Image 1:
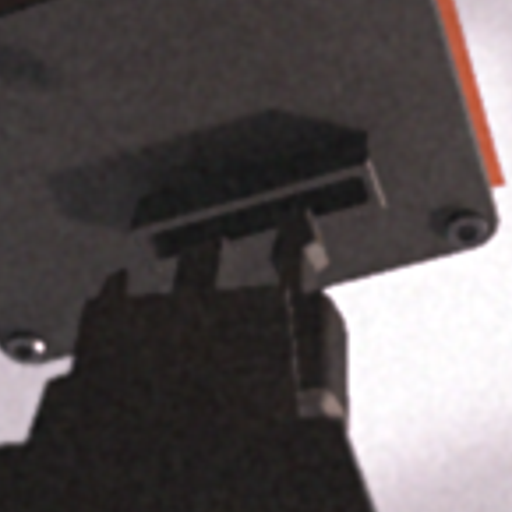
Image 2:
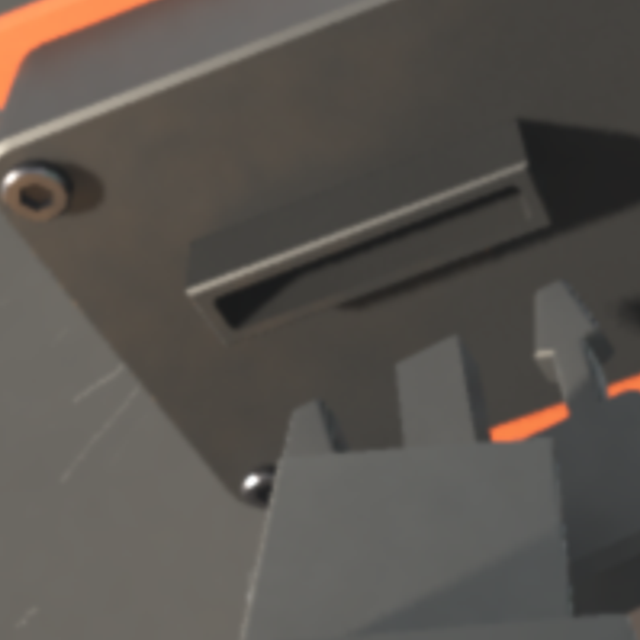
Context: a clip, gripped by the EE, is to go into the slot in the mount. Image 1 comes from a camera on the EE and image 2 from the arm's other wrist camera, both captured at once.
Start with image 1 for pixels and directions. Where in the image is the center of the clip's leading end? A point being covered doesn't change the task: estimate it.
(210, 252)
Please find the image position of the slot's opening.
(256, 219)
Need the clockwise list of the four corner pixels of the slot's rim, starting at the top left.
(144, 235), (361, 174), (371, 202), (157, 261)
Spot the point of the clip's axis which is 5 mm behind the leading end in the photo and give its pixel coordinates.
(205, 278)
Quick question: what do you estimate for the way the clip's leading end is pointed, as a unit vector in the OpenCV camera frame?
[0.03, -0.51, 0.86]
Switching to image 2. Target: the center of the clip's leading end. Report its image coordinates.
(436, 360)
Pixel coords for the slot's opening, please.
(372, 259)
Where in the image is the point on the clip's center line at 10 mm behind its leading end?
(447, 435)
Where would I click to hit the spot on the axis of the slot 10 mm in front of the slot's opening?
(377, 326)
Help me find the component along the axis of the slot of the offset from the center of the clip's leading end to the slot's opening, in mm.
12.1 mm
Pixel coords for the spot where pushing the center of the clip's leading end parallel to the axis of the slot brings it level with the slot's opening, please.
(426, 278)
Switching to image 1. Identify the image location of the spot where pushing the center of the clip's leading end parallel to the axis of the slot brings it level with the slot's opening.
(219, 200)
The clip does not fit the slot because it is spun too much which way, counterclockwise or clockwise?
counterclockwise
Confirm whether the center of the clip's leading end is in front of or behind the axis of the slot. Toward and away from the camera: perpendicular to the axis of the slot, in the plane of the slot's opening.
in front
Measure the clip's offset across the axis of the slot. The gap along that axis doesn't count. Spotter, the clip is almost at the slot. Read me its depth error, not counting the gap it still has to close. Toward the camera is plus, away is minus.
+2.4 mm
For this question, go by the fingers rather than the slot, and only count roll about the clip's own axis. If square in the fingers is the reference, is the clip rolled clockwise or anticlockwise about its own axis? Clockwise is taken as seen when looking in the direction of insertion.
anticlockwise
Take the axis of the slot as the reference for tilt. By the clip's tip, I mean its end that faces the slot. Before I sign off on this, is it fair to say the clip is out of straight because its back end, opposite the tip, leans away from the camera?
Yes
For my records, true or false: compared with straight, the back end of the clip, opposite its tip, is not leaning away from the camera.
False
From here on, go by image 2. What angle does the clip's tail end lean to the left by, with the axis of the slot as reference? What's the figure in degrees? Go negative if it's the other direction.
-0.7
